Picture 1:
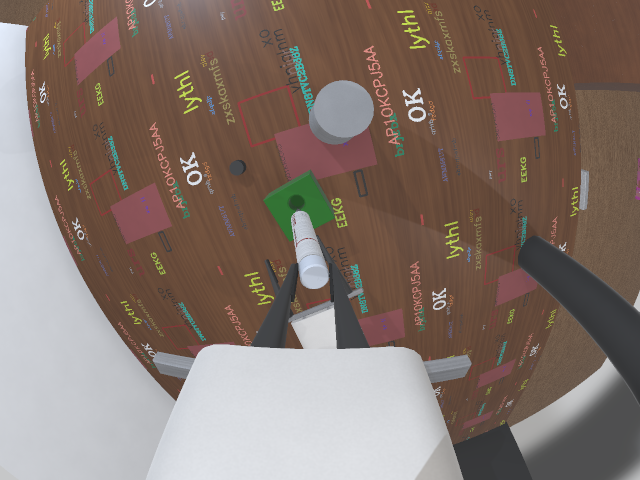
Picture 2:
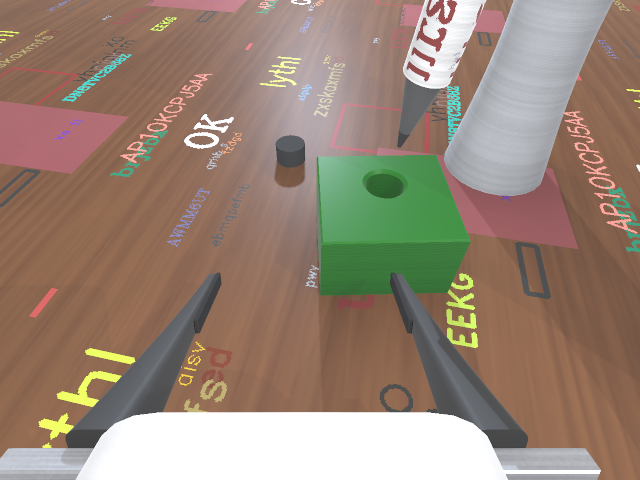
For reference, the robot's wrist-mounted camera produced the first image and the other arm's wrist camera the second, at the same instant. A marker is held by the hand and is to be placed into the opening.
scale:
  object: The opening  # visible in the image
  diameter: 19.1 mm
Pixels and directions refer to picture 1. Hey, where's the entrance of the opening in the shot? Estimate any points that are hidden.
[296, 203]
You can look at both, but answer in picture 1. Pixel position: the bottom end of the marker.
[297, 209]
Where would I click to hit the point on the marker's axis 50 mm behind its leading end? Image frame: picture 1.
[301, 225]
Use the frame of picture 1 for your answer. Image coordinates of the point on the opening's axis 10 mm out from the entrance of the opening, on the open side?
[295, 205]
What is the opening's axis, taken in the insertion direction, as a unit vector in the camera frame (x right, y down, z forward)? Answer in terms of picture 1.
[0.00, -0.39, 0.92]
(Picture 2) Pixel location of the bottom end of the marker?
[399, 146]
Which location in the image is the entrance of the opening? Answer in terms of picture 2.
[385, 183]
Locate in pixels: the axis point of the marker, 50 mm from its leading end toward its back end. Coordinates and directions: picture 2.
[442, 32]
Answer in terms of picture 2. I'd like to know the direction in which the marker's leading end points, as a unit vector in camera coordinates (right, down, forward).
[-0.13, 0.59, 0.79]
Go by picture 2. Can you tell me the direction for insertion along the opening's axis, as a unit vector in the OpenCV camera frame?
[0.00, 0.67, 0.74]
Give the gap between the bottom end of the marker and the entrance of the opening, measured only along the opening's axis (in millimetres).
22.7 mm
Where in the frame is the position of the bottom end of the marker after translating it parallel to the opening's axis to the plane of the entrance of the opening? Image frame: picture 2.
[391, 185]
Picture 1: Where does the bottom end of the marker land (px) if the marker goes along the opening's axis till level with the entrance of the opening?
[299, 203]
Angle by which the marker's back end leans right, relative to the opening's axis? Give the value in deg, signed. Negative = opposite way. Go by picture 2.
8
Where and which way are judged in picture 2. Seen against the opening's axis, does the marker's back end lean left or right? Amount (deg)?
Right, 8°
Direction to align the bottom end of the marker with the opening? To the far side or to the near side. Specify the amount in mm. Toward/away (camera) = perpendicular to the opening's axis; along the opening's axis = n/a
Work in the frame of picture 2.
Far side, 1.2 mm
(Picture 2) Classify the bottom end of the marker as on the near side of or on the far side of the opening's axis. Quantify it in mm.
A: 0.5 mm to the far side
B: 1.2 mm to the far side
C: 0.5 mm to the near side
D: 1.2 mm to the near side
D
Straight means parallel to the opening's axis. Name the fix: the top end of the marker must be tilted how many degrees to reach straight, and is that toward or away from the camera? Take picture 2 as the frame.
4 degrees away from the camera
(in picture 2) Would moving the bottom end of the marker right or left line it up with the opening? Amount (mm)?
Left, 3.3 mm
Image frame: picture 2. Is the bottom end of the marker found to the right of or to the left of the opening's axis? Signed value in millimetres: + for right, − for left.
3.3
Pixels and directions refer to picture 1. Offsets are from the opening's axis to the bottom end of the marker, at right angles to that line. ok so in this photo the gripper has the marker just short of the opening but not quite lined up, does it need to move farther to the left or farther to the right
farther to the left
